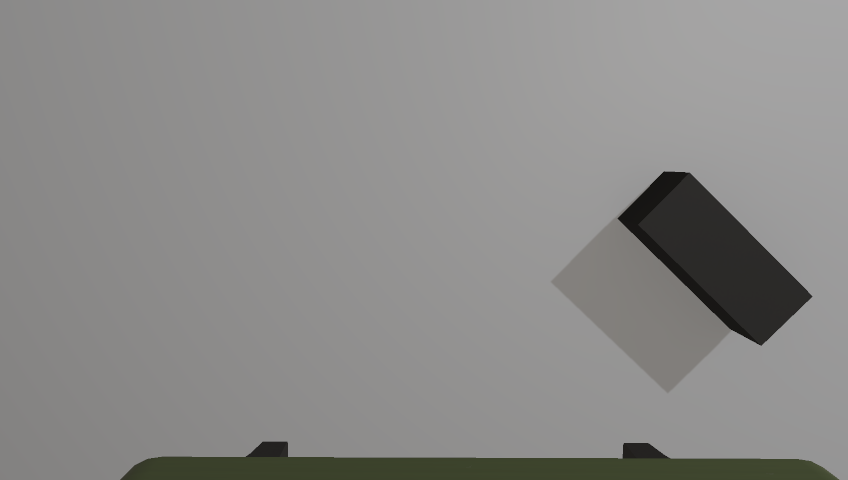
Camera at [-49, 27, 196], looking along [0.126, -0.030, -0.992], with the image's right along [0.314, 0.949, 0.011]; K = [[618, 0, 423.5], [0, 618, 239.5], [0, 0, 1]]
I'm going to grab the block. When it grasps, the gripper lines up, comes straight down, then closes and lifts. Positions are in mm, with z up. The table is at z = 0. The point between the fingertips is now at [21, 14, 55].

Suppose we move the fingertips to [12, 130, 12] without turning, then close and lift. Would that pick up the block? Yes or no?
No

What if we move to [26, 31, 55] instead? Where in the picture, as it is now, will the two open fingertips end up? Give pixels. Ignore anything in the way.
[360, 448] and [694, 449]

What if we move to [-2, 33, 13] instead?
[352, 300] and [619, 302]

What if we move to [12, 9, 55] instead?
[257, 424] and [594, 425]

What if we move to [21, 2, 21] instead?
[275, 410] and [549, 412]

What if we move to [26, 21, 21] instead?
[341, 407] and [614, 409]
